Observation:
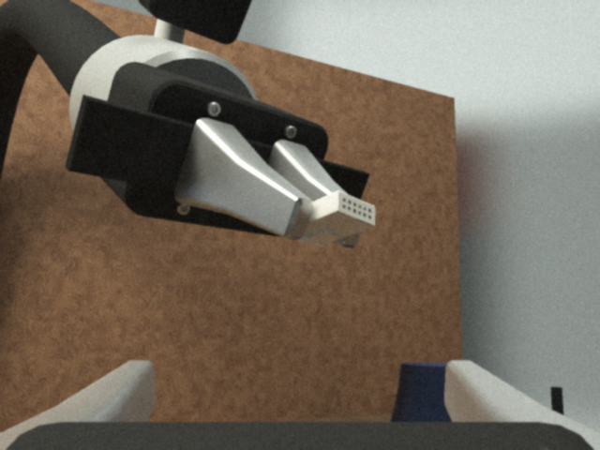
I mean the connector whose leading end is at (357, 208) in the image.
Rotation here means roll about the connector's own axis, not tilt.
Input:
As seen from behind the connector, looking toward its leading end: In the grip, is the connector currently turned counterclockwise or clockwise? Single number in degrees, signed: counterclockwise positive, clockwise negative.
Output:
9

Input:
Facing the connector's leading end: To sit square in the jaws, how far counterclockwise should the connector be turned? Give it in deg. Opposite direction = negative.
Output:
9
